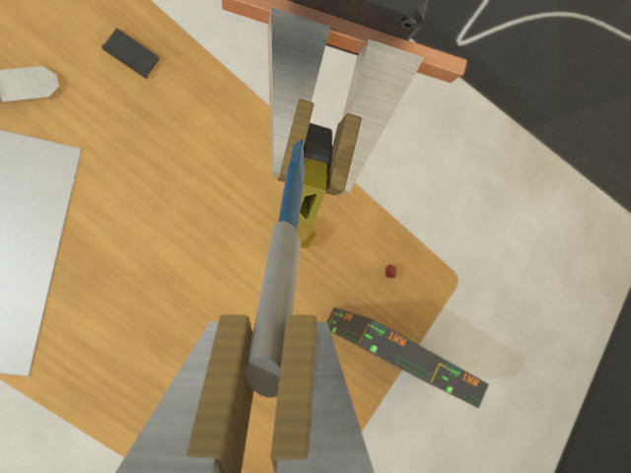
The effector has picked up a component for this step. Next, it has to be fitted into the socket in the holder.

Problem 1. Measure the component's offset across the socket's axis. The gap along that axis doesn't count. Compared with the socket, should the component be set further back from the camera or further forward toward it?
Further back

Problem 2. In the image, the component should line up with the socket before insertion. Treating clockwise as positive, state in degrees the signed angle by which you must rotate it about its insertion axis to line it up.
+19.9°

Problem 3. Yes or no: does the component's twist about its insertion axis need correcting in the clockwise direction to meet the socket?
Yes

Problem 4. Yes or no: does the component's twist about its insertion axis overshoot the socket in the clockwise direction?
No

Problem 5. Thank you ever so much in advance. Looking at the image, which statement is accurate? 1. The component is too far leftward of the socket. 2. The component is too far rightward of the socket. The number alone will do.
1
